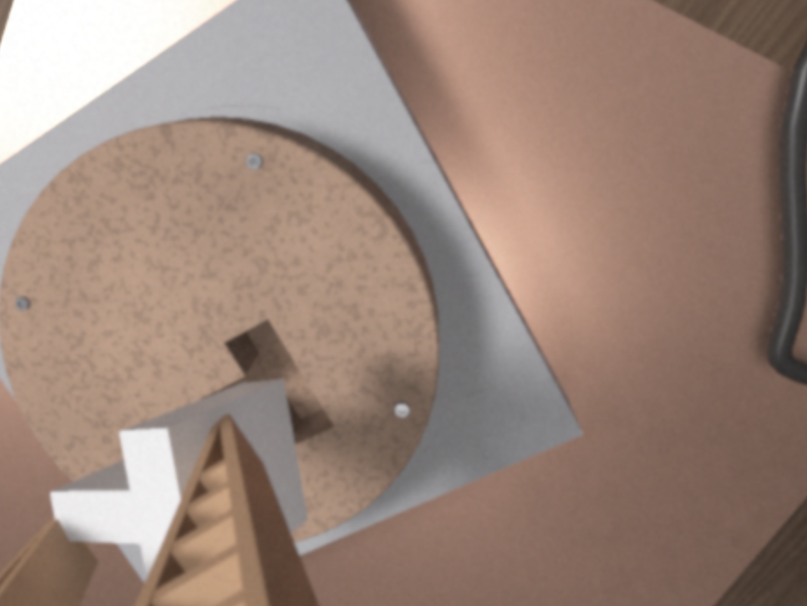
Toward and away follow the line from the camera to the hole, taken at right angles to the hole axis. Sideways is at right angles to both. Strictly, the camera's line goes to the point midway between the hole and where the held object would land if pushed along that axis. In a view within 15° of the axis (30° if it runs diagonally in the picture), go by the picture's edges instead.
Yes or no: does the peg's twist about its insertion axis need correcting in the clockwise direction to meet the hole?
No

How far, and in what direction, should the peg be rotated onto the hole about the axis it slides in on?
17 degrees counterclockwise

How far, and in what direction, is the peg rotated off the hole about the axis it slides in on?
17 degrees clockwise

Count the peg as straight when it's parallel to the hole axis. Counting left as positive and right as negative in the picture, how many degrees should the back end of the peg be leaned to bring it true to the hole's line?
-21°

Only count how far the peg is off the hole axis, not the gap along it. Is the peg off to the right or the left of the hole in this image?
The right

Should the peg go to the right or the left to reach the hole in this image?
The left

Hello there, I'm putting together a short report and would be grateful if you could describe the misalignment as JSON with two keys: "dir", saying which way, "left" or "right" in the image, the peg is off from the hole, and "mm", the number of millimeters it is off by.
{"dir": "right", "mm": 3.7}

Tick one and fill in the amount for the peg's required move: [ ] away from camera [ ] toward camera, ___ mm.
Away from camera, 5.6 mm

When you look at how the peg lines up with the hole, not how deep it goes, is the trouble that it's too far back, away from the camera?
No

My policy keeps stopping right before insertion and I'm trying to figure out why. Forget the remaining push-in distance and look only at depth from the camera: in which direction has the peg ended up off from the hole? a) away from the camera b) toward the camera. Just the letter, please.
b
